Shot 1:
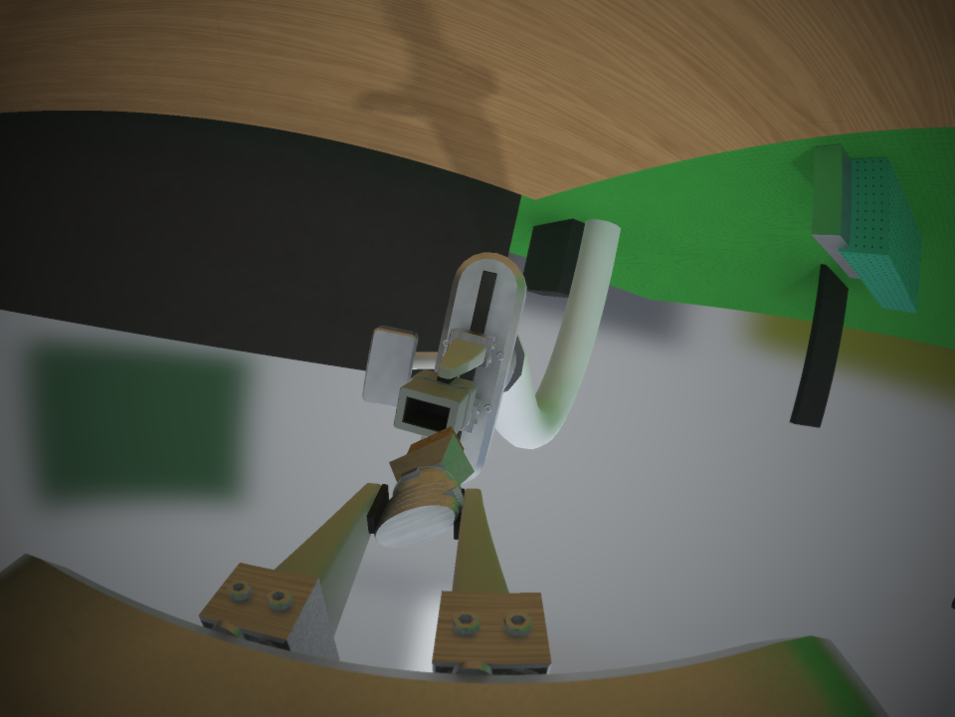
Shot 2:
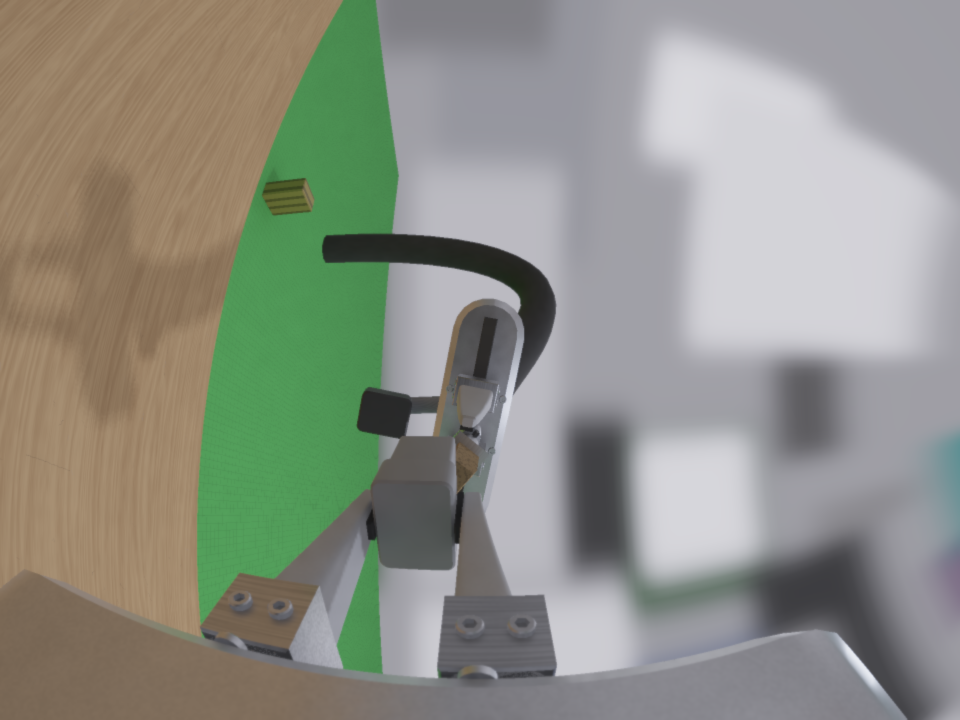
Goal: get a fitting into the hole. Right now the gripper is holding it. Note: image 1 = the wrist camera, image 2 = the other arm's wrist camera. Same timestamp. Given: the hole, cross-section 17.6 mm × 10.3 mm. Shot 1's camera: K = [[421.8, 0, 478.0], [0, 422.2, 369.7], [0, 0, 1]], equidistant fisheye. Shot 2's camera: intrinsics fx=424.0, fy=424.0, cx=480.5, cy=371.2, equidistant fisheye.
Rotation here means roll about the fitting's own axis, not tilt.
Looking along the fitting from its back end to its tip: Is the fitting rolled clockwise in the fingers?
No
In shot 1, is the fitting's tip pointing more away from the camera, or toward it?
Away
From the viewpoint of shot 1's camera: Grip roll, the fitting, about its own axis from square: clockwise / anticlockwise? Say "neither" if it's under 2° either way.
Anticlockwise
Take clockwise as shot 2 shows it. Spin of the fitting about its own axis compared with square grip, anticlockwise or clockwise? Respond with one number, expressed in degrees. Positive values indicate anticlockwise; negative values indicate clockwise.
-28
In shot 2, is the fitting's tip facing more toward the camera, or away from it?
Toward
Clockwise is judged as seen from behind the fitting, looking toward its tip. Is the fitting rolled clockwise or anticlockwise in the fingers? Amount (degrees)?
Anticlockwise, 28°
